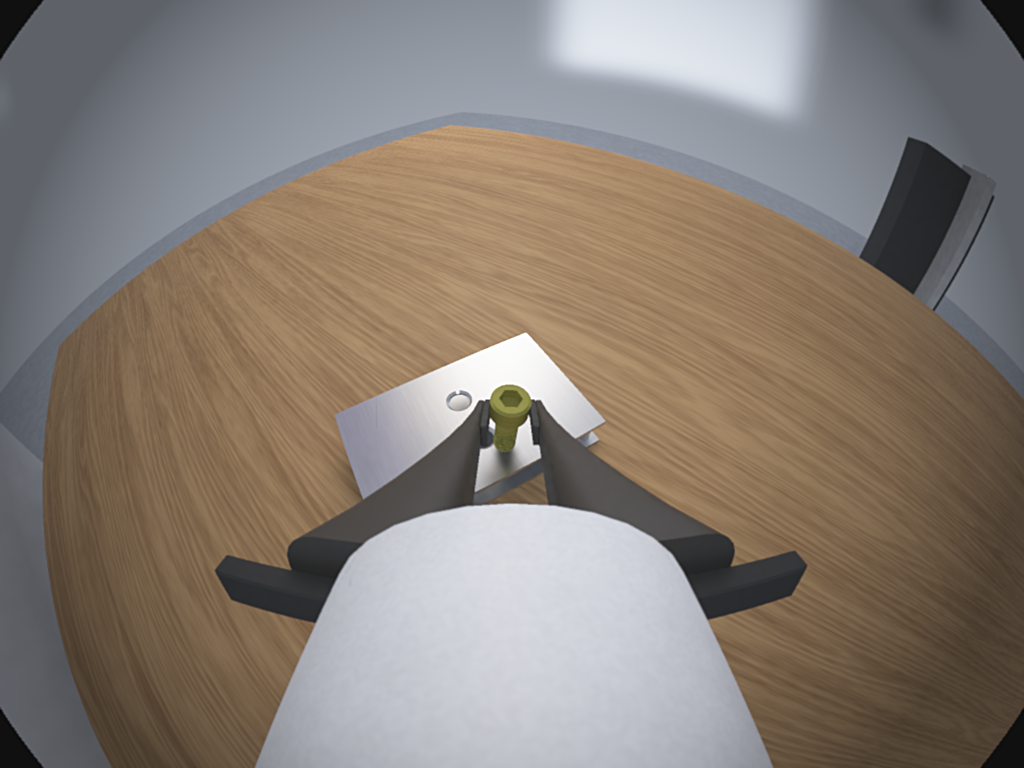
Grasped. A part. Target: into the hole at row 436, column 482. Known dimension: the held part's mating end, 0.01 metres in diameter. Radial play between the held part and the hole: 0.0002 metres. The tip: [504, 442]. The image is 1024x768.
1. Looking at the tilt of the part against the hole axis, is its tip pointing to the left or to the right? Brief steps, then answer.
Tip at [504, 442]
30 mm back along its center line: [510, 402]
If it were straight, that would be at [503, 400]
The difference has a component of 7.3 px to the right
At about 2.68 px/mm, that's 7.3 / 2.68 = 2.7 mm
Its back end leans asin(2.7 / 30) = 5° that way, so its tip points to the left
=> left
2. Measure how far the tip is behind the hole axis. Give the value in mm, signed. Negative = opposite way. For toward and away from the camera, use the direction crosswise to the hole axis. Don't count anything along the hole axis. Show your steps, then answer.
Tip at [504, 442], hole at [482, 436]
Gap along the axis ≈ 2.1 mm
Pushed straight in, it lands at [504, 445]
Its miss has a component of 9.7 px toward the viewer
Scale that way ≈ 1.91 px/mm
Offset = 9.7 / 1.91 = 5.1 mm
=> -5.1
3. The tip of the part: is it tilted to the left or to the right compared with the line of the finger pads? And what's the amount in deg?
left, 5°
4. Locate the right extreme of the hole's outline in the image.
[494, 436]
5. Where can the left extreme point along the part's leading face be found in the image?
[493, 442]
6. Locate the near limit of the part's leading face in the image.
[505, 452]
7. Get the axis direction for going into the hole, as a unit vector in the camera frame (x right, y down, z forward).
[0.00, 0.64, 0.76]
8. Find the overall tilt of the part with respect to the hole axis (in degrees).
5°
